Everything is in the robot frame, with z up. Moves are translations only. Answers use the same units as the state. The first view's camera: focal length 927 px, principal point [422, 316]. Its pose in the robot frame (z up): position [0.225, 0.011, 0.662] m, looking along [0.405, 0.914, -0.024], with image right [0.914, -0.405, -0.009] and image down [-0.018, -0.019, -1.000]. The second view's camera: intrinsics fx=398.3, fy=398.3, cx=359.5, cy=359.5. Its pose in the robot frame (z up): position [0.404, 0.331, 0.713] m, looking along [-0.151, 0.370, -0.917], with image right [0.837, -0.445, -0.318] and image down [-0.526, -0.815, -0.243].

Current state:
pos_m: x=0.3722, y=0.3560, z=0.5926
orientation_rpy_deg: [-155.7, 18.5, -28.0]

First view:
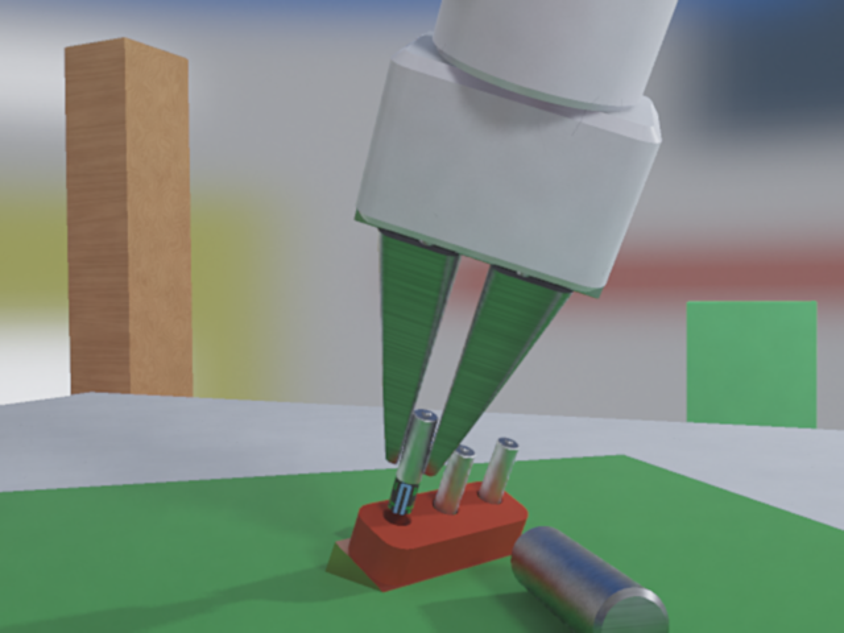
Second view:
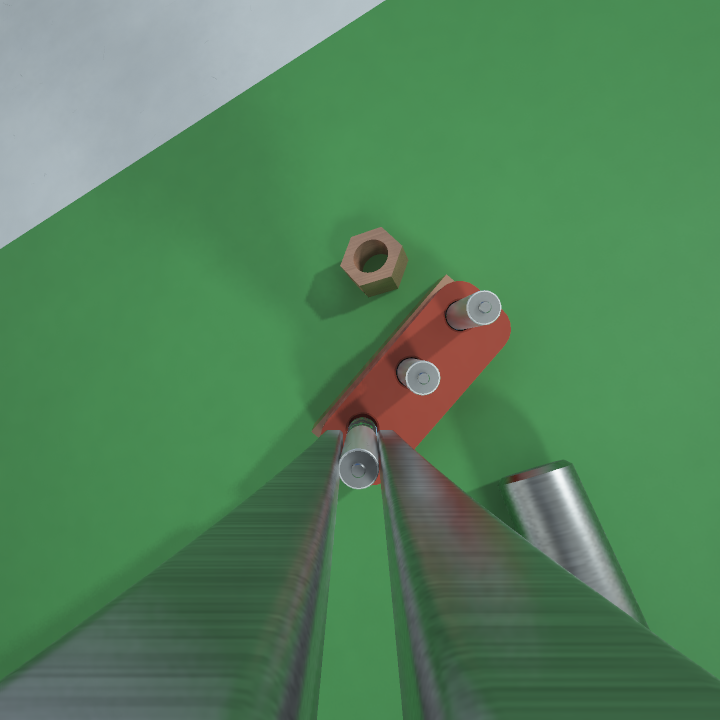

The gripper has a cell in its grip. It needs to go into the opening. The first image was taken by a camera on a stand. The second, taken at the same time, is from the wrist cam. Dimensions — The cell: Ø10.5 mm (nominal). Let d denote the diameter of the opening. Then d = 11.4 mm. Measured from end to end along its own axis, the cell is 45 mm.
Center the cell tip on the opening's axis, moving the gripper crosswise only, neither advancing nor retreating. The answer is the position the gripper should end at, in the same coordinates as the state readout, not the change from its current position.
x=0.3722, y=0.3560, z=0.5926
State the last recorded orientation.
[-155.7, 18.5, -28.0]
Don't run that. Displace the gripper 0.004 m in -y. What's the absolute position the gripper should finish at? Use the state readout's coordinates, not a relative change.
x=0.3722, y=0.3520, z=0.5926
